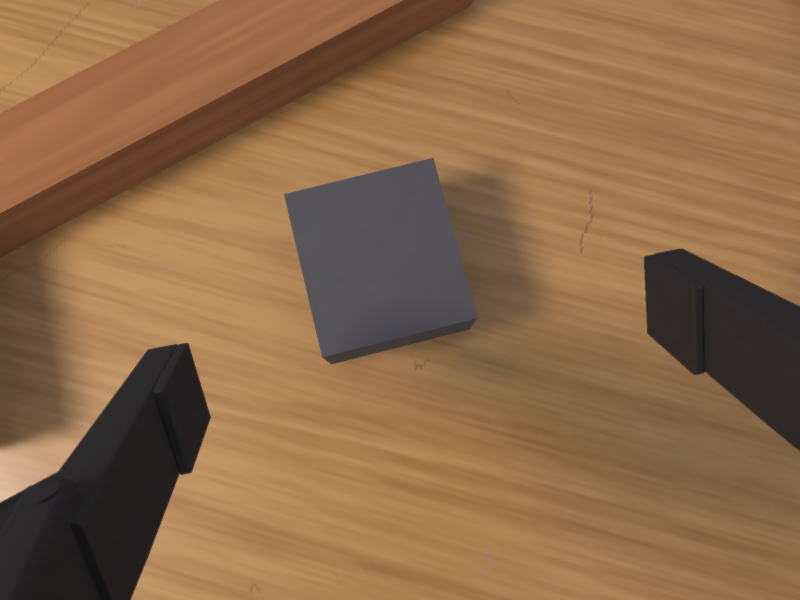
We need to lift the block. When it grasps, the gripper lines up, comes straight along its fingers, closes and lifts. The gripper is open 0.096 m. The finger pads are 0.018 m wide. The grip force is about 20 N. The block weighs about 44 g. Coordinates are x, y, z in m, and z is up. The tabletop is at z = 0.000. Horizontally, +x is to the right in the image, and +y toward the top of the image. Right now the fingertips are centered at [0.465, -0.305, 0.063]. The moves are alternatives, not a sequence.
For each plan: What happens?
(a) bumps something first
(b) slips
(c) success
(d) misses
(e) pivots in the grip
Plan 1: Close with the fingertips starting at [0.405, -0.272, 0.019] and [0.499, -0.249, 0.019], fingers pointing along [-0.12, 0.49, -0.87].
c
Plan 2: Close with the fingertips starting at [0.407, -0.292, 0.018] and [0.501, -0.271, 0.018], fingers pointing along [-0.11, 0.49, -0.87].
c
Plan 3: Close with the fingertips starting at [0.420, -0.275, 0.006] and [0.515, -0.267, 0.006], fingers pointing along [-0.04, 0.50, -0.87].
c
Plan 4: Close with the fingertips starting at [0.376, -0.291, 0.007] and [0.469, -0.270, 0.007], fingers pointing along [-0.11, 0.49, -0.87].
a
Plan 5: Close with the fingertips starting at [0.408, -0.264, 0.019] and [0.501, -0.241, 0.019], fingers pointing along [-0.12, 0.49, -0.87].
c
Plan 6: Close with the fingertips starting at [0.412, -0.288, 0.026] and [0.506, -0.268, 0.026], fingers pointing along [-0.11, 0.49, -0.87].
c
